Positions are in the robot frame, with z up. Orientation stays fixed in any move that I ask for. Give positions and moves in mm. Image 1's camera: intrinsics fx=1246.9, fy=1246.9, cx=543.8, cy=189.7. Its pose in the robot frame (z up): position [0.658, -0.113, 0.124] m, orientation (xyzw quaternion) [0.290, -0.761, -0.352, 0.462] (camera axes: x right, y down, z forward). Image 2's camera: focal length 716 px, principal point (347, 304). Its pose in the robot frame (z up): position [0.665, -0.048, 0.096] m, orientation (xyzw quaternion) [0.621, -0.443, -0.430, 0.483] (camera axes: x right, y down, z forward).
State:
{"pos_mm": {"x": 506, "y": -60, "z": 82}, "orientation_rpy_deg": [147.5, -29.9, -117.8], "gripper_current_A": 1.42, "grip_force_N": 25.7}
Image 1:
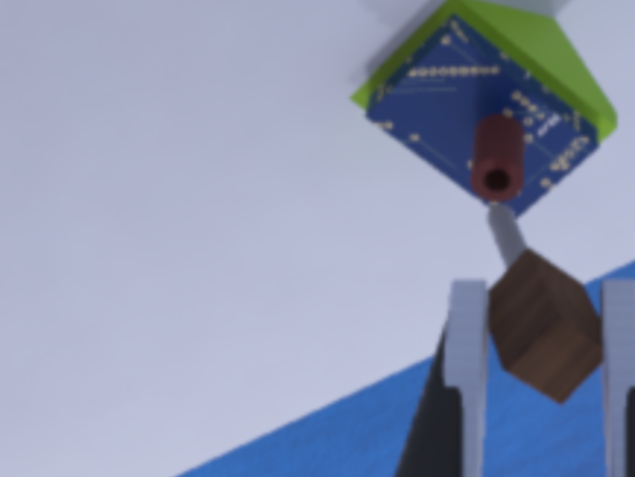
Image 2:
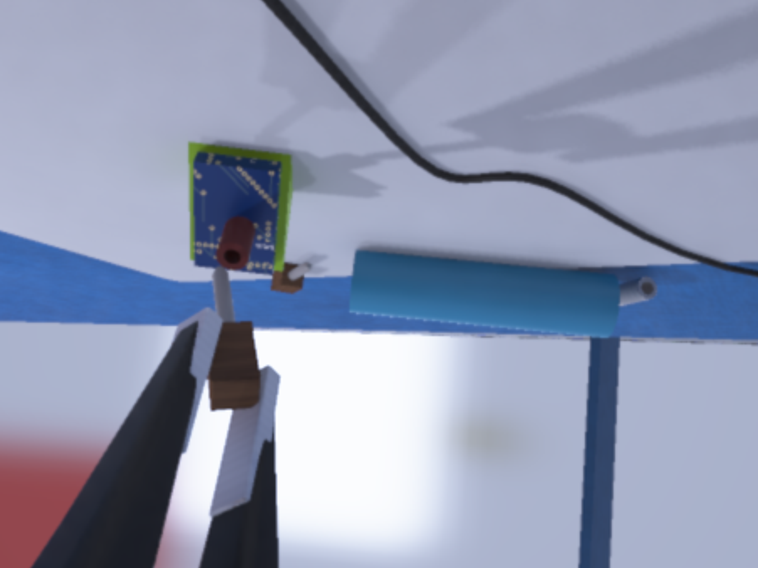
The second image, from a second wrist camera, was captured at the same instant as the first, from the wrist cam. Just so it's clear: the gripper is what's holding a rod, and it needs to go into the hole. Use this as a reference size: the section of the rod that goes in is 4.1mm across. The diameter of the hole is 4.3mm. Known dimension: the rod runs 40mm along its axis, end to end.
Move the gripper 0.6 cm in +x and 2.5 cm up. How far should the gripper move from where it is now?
{"x": 6, "y": 0, "z": 25}
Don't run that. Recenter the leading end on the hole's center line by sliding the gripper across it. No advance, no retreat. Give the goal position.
{"x": 508, "y": -62, "z": 80}
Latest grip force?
25.7 N
